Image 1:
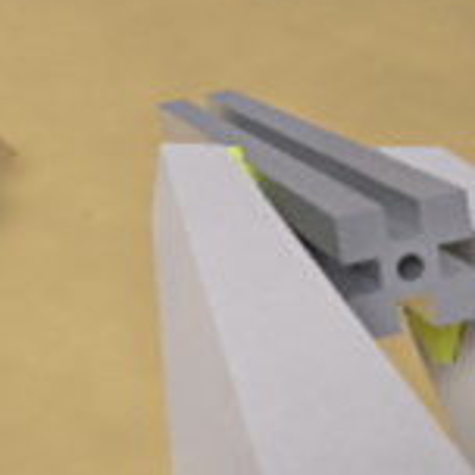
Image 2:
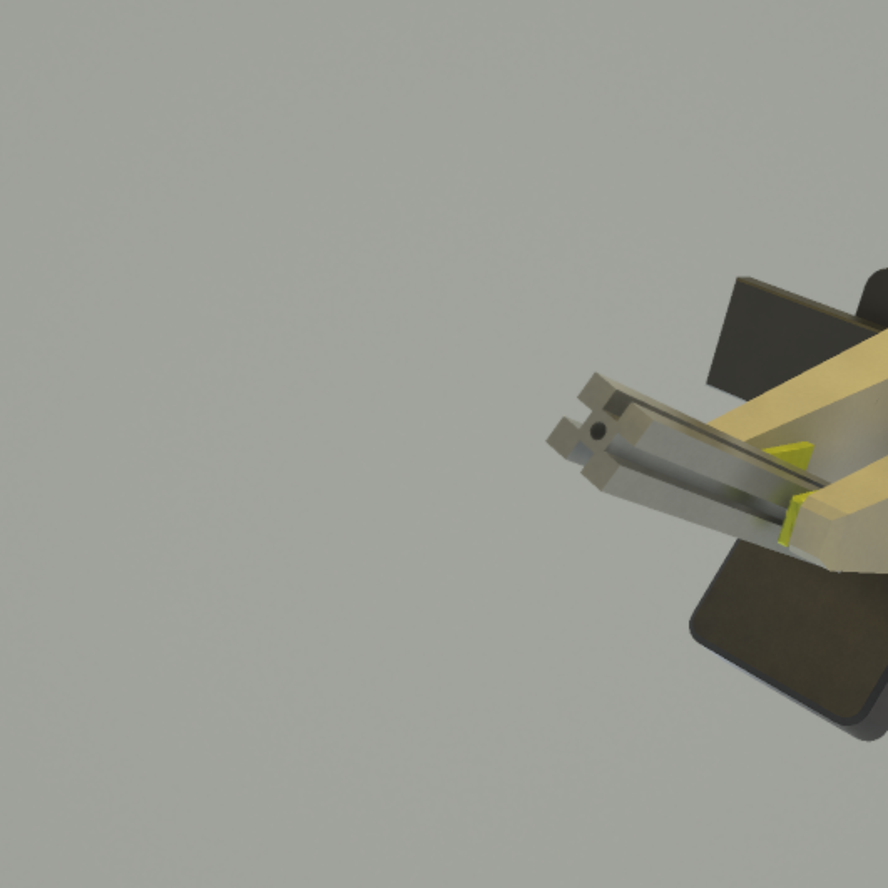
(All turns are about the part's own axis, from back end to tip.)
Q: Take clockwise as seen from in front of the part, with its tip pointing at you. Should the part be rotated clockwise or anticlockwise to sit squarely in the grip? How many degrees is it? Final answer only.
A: 13 degrees anticlockwise
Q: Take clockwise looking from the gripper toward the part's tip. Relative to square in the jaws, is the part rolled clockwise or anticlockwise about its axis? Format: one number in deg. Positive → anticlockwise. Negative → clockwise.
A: 13
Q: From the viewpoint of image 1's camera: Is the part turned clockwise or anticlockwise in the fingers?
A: anticlockwise
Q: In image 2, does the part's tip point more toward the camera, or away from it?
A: toward
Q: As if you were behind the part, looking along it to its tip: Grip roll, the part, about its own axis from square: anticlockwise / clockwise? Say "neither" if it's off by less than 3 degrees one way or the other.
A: anticlockwise
